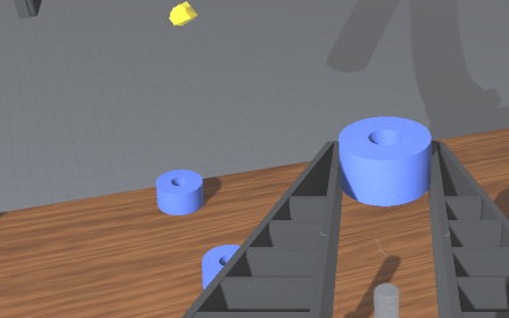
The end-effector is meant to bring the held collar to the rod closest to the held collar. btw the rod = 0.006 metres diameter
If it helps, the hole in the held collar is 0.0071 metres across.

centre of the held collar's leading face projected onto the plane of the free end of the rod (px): [385, 292]
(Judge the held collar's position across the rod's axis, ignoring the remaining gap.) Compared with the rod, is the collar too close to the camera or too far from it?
Too close
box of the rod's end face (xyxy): [376, 283, 396, 296]
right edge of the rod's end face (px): [396, 289]
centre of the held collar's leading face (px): [385, 182]
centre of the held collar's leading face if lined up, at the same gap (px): [386, 180]
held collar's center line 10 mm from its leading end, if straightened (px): [385, 141]
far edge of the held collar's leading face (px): [385, 160]
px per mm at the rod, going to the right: 4.2
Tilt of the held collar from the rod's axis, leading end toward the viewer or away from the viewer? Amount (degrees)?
away, 1 deg
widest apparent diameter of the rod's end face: 20 px
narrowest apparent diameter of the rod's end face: 13 px
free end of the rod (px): [386, 289]
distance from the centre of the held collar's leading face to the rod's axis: 0.9 mm
